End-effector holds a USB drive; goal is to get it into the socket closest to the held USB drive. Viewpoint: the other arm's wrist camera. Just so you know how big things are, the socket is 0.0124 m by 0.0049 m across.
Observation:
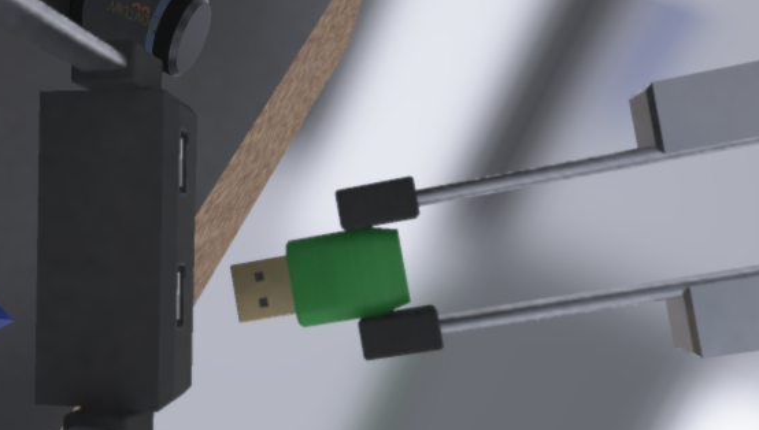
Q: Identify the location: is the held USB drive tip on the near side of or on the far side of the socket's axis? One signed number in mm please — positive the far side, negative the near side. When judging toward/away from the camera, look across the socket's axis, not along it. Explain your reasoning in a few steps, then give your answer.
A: Tip at [236, 294], socket at [180, 296]
Gap along the axis ≈ 10.6 mm
Pushed straight in, it lands at [187, 292]
Its miss has a component of 6.1 px to the far side
Scale that way ≈ 1.31 px/mm
Offset = 6.1 / 1.31 = 4.7 mm
Answer: +4.7
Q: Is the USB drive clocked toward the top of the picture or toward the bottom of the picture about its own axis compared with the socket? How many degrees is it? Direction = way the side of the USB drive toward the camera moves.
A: up, 2 degrees
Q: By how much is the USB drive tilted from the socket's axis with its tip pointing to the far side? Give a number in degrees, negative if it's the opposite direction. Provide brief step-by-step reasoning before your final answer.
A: If it were straight, the USB drive would be seen about 78° from end-on
It's seen about 78° from end-on
Its tail end leans 78 - 78 = 0°
Answer: 0
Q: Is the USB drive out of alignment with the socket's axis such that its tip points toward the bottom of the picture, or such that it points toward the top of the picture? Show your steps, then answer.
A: Tip at [236, 294]
30 mm back along its center line: [381, 269]
If it were straight, that would be at [384, 299]
The difference has a component of 29.7 px toward the top of the picture
At about 5.02 px/mm, that's 29.7 / 5.02 = 5.9 mm
Its tail end leans asin(5.9 / 30) = 11° that way, so its tip points toward the bottom of the picture
Answer: down
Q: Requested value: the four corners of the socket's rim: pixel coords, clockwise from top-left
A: [178, 265], [184, 265], [183, 325], [176, 328]
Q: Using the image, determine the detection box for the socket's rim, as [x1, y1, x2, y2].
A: [176, 265, 184, 328]
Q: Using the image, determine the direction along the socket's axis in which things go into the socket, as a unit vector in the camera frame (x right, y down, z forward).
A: [-0.98, -0.03, 0.18]
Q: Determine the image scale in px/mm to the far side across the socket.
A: 1.3
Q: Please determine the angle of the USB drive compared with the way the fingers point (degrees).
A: 0 degrees
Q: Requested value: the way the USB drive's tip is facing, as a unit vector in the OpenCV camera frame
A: [-0.97, 0.17, 0.18]
